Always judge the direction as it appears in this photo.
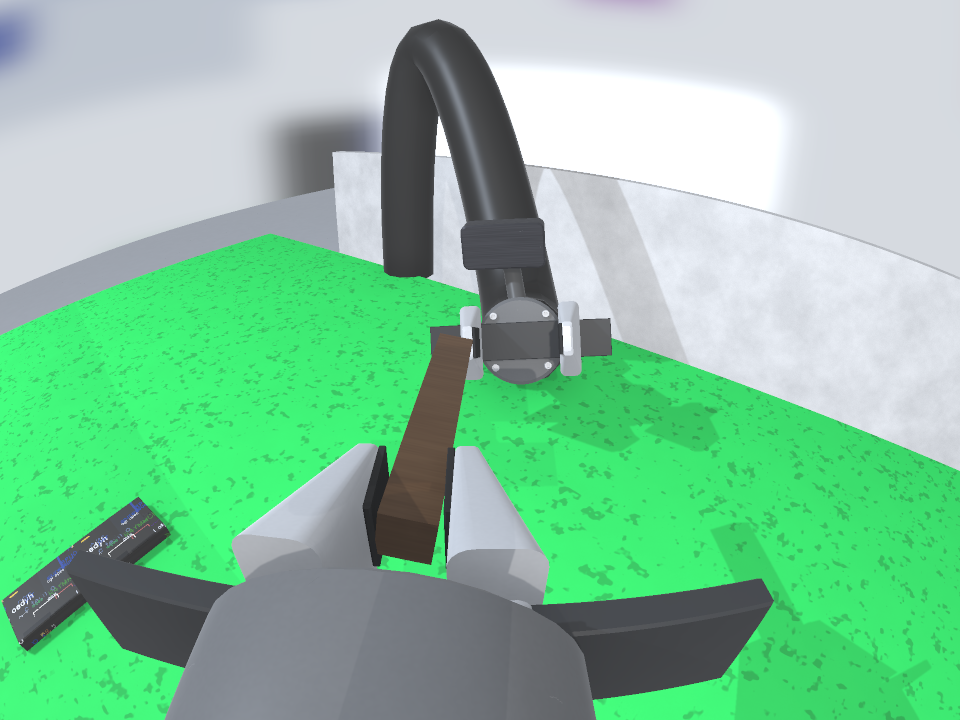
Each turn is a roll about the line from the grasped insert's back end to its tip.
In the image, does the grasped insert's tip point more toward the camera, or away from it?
away
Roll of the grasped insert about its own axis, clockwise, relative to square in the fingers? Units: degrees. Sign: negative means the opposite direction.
10
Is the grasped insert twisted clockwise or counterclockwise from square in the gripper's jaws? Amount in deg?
clockwise, 10°
